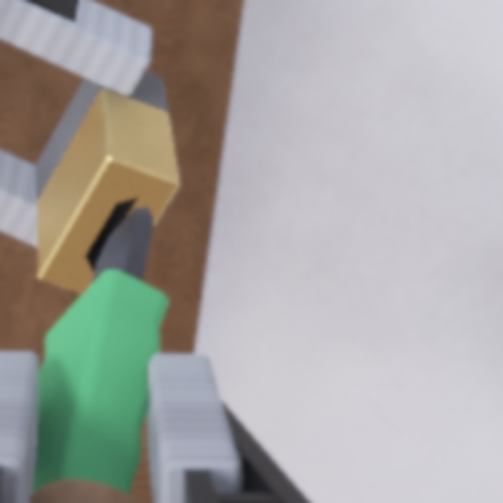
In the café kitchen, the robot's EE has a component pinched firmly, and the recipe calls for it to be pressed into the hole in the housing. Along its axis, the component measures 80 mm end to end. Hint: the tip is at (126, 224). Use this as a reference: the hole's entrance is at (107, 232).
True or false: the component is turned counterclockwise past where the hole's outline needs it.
False
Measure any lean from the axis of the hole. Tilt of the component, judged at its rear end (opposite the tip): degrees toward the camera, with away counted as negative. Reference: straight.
-7°
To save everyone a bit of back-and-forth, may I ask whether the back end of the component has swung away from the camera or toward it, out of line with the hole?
Away
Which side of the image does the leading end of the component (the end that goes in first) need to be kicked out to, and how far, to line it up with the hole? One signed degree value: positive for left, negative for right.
13°
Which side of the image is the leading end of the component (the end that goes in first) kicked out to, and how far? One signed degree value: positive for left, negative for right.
-13°
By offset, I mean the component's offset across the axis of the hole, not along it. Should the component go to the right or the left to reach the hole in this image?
The left
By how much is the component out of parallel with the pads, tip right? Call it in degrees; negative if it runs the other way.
10
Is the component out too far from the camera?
No
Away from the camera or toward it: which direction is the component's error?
Toward the camera.
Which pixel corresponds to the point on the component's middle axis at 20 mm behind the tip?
(96, 364)
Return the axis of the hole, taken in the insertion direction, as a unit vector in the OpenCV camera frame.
[-0.03, -0.47, 0.88]
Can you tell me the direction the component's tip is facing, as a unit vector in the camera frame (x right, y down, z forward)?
[0.19, -0.58, 0.79]
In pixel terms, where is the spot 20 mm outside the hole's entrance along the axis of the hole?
(117, 344)
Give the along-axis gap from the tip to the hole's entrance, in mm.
12.5
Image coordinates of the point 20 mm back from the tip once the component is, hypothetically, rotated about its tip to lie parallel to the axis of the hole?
(139, 347)
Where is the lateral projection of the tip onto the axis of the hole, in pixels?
(113, 299)
